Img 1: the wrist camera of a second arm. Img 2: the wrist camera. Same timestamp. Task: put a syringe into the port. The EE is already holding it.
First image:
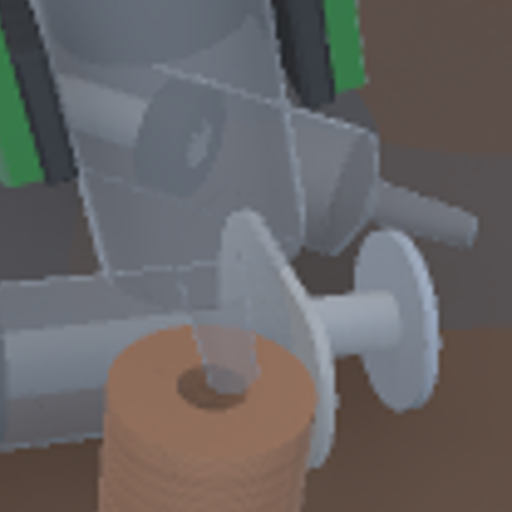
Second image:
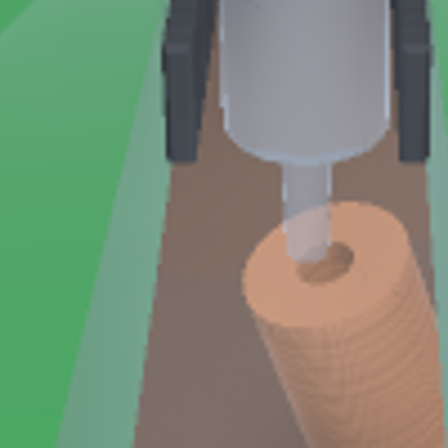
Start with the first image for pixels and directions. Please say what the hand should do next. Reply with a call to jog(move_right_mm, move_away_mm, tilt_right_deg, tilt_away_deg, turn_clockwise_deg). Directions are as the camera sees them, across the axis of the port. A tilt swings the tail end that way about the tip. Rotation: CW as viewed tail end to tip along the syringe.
jog(-1.7, 0.1, 13, 10, 0)
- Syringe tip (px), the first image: (232, 375)
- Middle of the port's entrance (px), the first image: (212, 387)
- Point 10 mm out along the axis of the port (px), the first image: (222, 293)
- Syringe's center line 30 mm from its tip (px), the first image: (174, 105)
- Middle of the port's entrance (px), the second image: (325, 262)
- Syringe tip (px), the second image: (307, 250)
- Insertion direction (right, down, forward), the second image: [0.28, 0.84, 0.47]
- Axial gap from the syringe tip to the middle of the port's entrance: 1.7 mm
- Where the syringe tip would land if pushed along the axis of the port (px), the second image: (311, 261)
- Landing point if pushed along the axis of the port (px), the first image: (230, 390)
